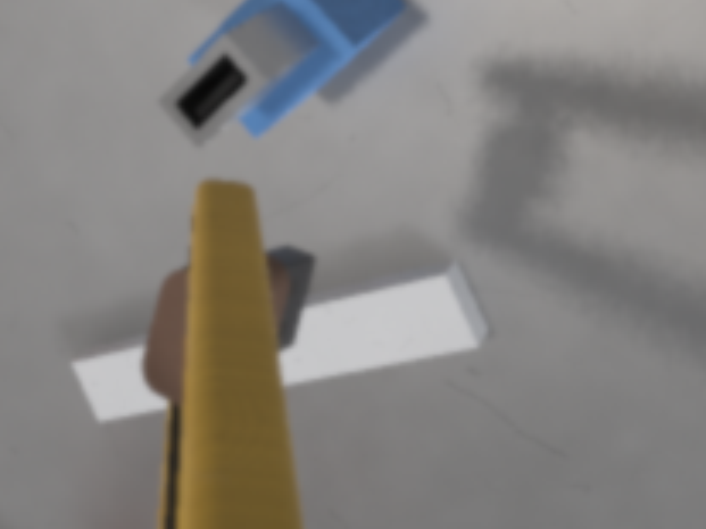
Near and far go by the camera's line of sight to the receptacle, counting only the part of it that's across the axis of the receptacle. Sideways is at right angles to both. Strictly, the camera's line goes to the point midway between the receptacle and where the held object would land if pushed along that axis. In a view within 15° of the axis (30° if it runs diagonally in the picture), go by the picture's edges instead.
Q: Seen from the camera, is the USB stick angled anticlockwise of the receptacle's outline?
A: Yes

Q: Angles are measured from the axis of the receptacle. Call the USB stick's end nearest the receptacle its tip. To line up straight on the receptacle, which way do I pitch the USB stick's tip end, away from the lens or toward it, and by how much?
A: Toward the lens, 15°

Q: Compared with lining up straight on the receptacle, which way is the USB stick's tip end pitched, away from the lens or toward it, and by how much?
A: Away from the lens, 15°

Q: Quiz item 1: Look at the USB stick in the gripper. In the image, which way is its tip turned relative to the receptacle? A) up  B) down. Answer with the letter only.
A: B

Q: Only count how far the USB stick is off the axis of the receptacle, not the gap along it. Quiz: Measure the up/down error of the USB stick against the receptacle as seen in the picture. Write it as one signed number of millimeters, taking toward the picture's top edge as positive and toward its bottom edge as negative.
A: -27.1 mm

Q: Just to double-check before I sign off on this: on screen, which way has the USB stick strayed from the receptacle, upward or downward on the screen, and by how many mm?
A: Downward, 27.1 mm

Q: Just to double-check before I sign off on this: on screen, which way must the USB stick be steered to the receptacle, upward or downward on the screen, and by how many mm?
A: Upward, 27.1 mm
